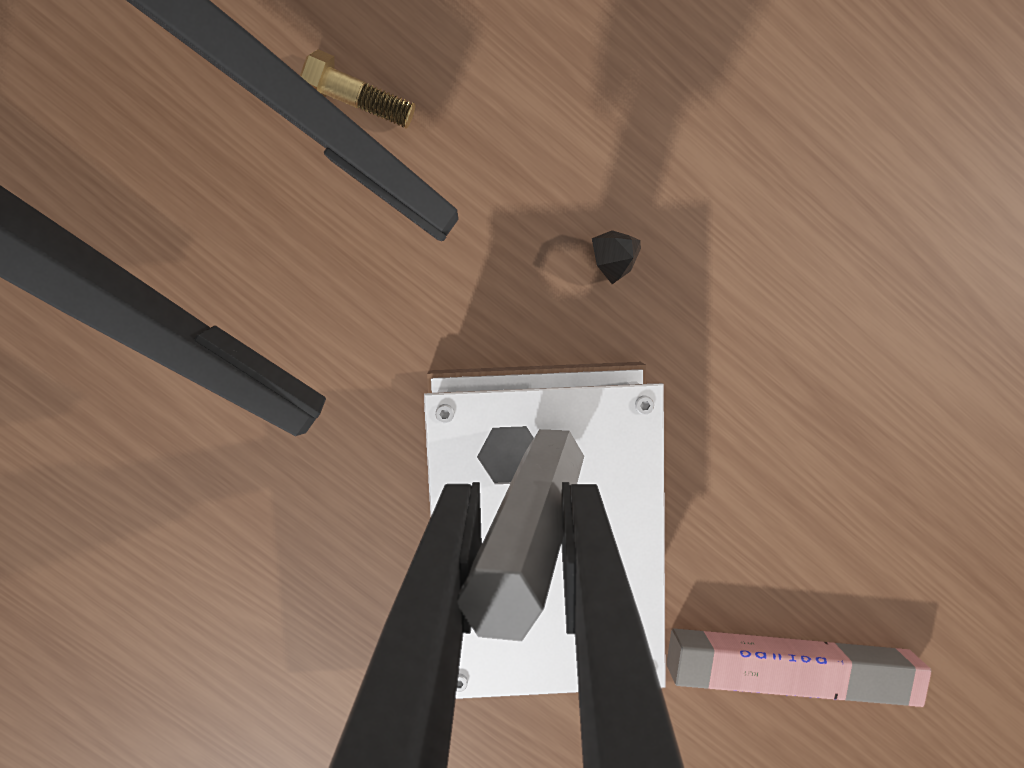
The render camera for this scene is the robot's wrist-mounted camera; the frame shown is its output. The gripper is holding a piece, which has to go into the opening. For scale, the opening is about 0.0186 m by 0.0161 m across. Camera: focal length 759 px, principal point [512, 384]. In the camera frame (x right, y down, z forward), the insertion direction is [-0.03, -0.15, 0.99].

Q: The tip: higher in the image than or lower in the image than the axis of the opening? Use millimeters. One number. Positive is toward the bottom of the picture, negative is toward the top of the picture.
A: -2

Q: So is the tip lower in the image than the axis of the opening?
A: no

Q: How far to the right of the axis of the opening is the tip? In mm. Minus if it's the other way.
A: 12

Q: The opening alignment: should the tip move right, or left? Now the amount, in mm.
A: left, 12 mm

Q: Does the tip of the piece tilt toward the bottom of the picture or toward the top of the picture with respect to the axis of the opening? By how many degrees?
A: up, 7°

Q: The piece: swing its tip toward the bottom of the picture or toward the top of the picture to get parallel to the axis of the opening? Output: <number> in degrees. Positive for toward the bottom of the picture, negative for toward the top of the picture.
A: 7

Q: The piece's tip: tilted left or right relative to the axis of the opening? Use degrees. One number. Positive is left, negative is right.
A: -13

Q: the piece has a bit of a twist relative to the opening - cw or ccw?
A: cw

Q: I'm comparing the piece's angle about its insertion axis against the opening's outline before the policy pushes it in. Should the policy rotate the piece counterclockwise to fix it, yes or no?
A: Yes.
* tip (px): [554, 454]
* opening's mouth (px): [510, 455]
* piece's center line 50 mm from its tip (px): [521, 543]

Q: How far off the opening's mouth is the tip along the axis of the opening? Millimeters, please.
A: Unclear from nearly end-on: about 3 to 25 mm. A look from the side would settle it.
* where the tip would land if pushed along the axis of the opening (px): [552, 448]
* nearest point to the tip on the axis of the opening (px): [511, 461]
